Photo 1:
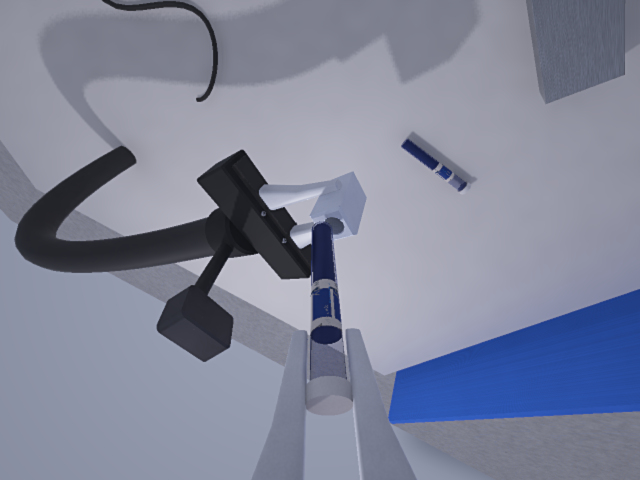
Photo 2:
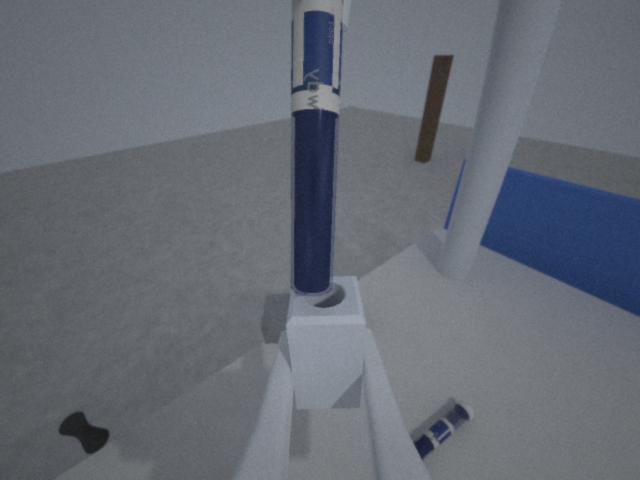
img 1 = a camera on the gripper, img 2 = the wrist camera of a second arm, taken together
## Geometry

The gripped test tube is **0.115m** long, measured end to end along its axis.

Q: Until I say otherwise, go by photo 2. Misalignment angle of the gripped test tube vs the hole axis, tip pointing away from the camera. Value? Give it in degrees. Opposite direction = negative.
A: -17
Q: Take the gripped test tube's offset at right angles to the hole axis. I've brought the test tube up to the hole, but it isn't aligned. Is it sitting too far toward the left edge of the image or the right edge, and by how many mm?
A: The left edge, 4.7 mm
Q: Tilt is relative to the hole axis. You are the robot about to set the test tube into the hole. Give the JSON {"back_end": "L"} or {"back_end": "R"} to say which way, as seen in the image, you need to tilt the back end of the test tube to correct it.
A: {"back_end": "L"}
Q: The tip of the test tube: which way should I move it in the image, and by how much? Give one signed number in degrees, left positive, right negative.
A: -4°
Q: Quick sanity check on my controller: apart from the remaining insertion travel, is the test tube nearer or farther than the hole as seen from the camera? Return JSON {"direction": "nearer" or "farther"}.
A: {"direction": "nearer"}
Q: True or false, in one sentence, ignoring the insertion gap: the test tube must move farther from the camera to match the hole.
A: True, it must move farther from the camera.
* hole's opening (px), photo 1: (333, 226)
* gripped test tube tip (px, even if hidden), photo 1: (322, 229)
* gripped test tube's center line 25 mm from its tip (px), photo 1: (322, 251)
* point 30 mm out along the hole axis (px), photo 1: (323, 254)
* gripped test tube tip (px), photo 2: (311, 288)
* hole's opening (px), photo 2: (324, 292)
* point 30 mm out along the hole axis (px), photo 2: (322, 221)
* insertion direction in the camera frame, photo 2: [0.03, 0.87, 0.48]
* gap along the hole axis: 6.5 mm
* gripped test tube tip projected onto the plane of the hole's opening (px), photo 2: (312, 302)
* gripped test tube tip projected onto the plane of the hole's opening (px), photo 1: (324, 223)
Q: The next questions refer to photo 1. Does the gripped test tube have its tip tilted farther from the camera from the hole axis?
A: yes
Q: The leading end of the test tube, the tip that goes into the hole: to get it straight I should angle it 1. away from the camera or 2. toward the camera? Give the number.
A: 2
